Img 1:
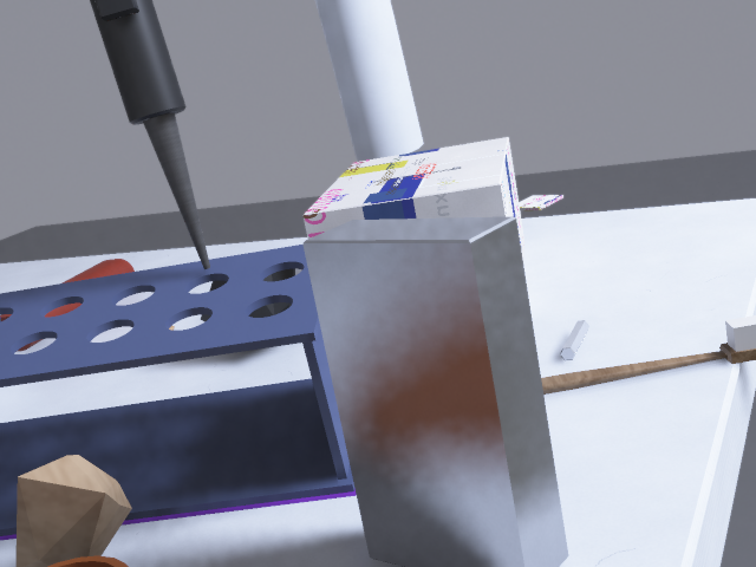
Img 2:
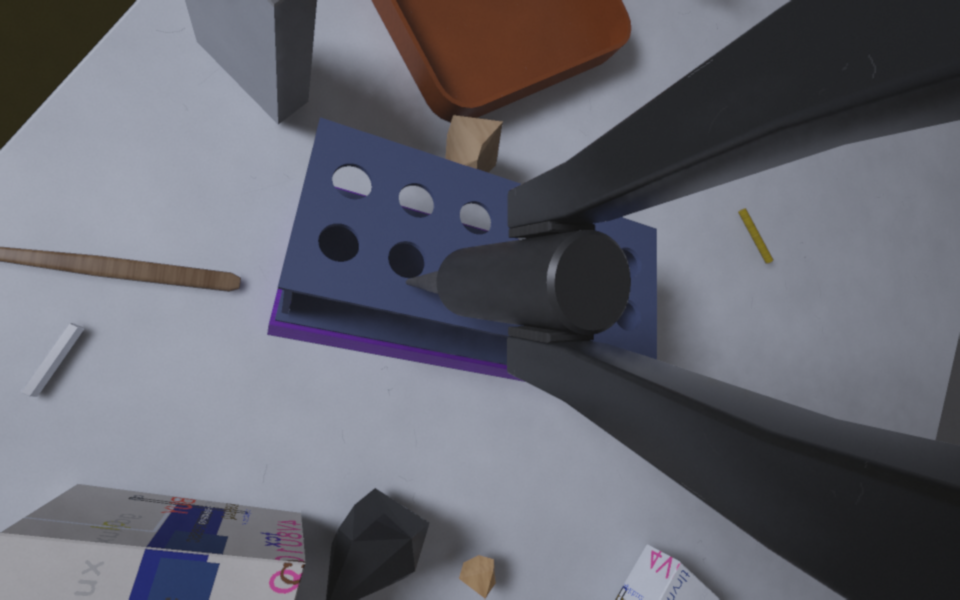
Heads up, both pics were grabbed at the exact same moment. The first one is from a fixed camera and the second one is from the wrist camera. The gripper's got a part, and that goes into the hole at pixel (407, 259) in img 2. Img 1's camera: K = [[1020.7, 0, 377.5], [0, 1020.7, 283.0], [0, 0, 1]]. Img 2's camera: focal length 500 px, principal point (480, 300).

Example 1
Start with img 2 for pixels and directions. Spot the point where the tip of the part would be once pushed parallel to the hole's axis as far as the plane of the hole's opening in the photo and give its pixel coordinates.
(407, 283)
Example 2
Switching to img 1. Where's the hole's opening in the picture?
(206, 283)
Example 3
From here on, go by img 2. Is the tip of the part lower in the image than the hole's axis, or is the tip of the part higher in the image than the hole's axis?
Lower
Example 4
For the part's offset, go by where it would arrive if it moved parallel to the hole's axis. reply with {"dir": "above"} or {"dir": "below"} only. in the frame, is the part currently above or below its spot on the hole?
{"dir": "below"}
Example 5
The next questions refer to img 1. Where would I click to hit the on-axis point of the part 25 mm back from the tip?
(185, 200)
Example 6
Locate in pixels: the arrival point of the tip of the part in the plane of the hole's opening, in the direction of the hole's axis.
(208, 272)
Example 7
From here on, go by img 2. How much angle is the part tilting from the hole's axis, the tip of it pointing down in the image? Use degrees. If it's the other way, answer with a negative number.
-16
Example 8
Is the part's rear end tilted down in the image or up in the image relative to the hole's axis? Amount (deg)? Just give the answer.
16 degrees down
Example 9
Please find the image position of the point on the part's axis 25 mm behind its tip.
(431, 282)
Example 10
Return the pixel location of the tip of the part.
(408, 282)
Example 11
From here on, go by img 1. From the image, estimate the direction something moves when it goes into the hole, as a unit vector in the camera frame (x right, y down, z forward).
[0.20, 0.89, 0.40]
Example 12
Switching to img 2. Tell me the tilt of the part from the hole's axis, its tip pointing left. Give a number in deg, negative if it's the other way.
5
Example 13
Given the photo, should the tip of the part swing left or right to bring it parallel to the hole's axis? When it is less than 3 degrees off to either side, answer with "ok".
Right
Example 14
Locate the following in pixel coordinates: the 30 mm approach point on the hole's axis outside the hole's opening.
(429, 231)
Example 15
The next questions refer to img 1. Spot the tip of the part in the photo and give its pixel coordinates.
(207, 268)
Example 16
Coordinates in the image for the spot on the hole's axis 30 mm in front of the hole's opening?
(183, 202)
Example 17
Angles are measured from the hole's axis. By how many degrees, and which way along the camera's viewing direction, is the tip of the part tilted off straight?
16° toward the camera
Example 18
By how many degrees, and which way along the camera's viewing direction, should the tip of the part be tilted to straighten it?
16° away from the camera
